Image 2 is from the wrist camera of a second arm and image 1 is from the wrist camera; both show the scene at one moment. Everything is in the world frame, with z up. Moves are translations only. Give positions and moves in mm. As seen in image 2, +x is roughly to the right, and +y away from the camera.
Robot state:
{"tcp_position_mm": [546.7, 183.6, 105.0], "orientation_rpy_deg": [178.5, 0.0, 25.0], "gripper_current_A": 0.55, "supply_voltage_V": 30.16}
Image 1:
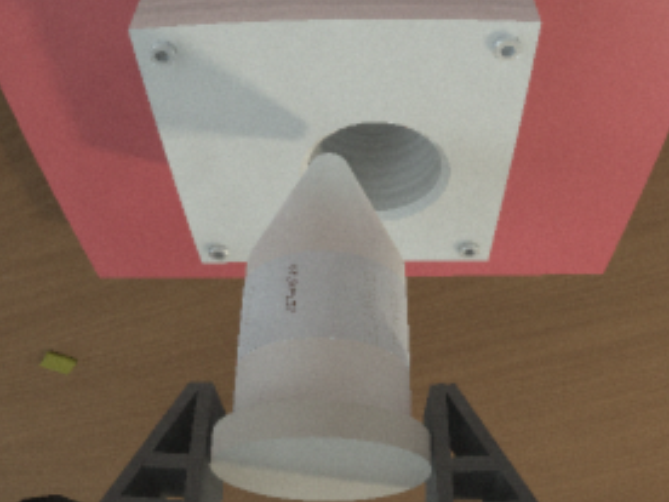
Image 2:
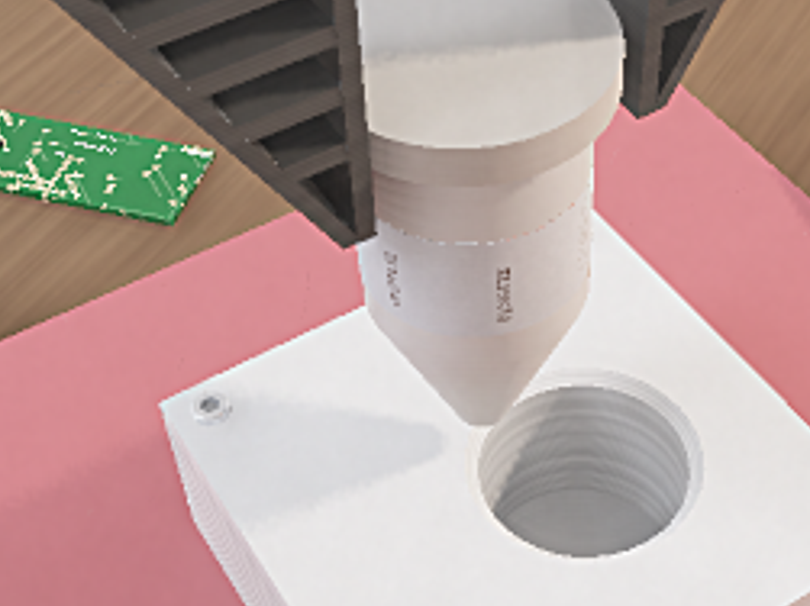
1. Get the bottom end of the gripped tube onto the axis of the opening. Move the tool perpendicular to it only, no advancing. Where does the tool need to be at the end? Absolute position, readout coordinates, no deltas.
[559.6, 177.9, 105.0]
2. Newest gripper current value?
0.55 A
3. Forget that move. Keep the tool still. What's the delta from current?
[0.0, 0.0, 0.0]
